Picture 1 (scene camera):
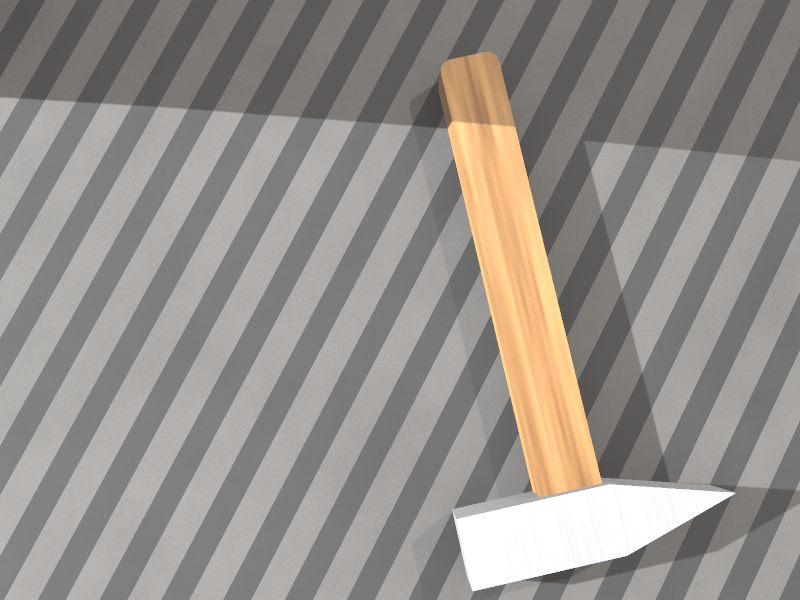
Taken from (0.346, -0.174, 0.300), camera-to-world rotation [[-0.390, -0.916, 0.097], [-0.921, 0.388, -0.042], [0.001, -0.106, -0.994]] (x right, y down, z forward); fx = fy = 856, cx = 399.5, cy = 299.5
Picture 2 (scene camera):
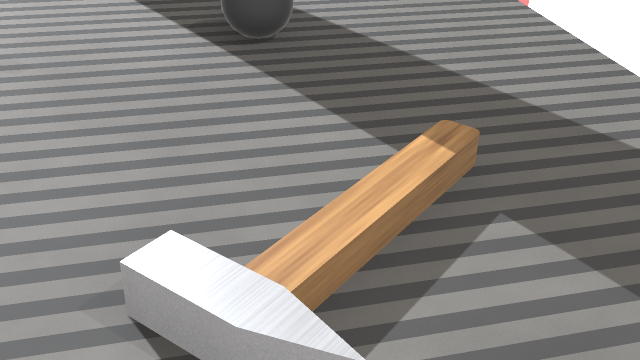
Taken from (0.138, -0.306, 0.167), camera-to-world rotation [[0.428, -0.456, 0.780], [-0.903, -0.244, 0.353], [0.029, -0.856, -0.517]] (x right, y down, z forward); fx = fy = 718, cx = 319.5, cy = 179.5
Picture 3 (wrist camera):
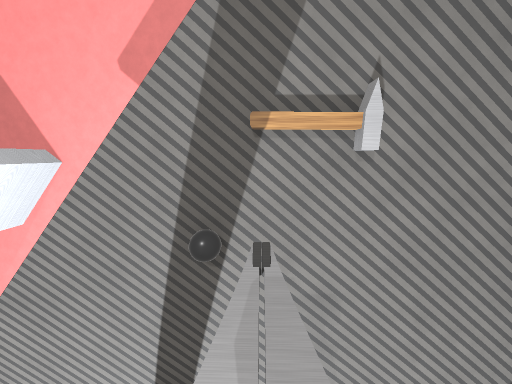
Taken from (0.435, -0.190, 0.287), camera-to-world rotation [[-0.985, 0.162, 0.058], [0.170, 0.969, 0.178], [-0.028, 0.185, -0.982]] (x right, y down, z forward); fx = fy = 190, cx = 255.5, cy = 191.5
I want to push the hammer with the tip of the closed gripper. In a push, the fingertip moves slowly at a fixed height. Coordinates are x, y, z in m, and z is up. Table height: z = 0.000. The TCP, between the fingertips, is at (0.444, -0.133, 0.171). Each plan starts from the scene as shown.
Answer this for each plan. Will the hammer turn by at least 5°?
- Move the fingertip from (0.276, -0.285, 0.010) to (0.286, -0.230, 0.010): Yes
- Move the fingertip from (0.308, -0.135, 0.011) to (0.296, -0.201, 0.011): No
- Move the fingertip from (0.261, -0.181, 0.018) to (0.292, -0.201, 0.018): Yes
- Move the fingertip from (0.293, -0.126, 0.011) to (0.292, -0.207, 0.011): No
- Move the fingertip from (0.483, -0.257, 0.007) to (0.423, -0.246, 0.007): No
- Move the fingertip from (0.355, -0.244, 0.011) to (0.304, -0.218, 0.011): Yes
